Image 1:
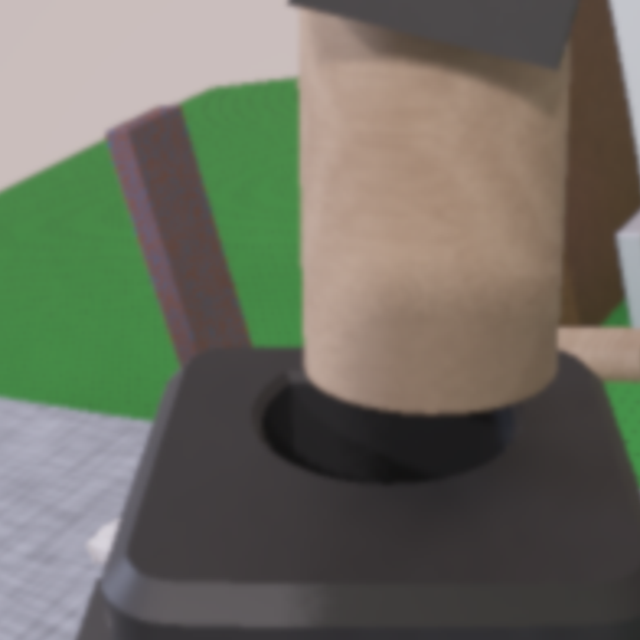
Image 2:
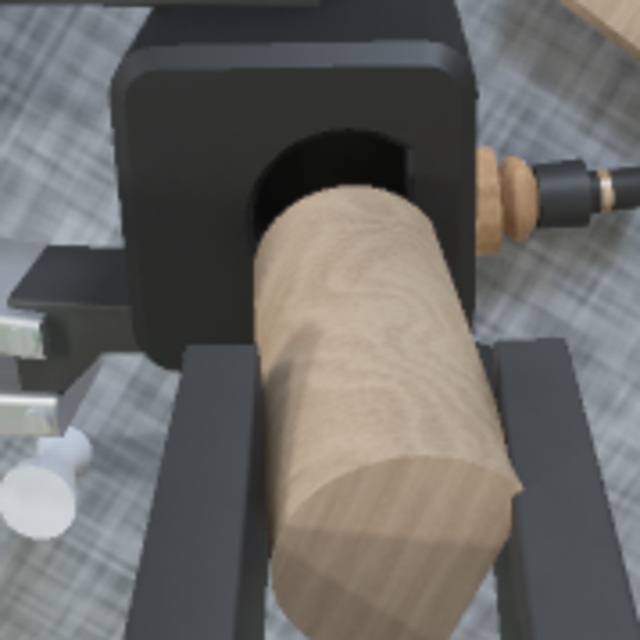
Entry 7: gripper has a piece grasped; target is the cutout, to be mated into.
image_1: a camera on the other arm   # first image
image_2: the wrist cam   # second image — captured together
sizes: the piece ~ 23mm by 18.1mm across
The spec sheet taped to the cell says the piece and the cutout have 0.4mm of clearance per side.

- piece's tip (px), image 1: (430, 361)
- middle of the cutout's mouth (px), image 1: (388, 409)
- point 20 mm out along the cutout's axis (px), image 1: (388, 205)
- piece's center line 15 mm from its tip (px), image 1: (433, 200)
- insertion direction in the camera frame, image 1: [0.00, 0.91, 0.42]
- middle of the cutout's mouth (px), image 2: (350, 227)
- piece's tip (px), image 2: (350, 274)
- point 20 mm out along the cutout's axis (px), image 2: (348, 306)
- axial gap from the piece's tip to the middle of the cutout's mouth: 5.0 mm
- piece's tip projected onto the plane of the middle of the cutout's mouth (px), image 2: (350, 255)
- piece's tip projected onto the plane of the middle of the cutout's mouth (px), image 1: (429, 409)

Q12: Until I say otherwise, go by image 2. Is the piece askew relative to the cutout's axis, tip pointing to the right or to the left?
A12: left

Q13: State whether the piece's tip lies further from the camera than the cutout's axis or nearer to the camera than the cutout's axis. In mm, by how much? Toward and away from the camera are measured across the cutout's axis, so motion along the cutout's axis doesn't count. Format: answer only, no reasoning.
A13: further, 3.9 mm

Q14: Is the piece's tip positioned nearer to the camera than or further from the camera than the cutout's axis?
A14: further

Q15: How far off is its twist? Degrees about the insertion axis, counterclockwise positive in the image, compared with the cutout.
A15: -22.8

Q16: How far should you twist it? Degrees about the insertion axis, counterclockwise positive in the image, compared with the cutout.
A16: +22.8

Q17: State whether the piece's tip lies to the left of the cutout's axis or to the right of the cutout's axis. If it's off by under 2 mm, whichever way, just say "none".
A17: none
